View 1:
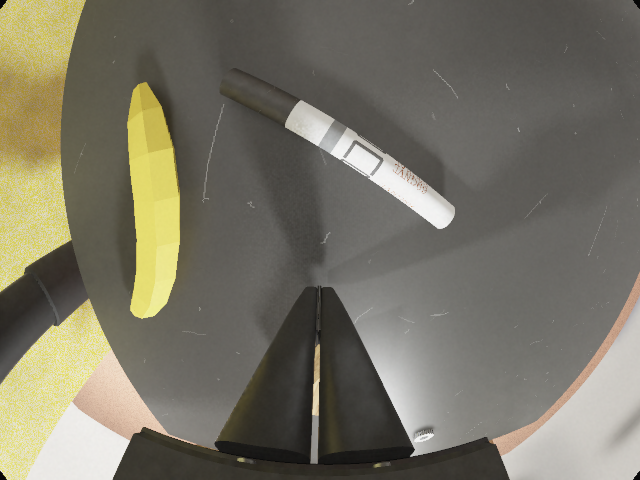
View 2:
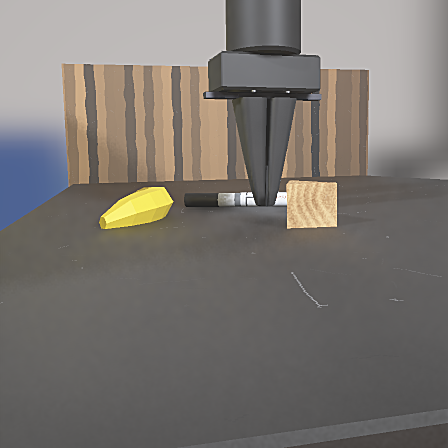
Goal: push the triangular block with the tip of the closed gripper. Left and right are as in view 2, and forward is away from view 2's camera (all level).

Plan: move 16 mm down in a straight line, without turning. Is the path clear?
No.
